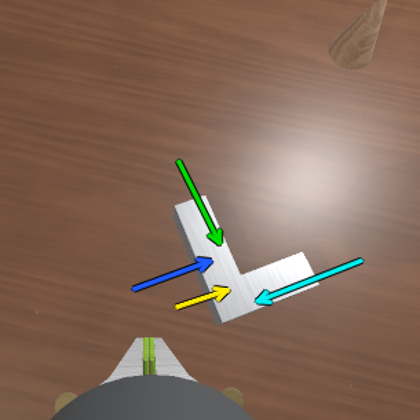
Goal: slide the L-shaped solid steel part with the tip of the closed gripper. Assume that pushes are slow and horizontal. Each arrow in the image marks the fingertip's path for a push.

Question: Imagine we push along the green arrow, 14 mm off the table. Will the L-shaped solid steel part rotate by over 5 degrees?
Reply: No.
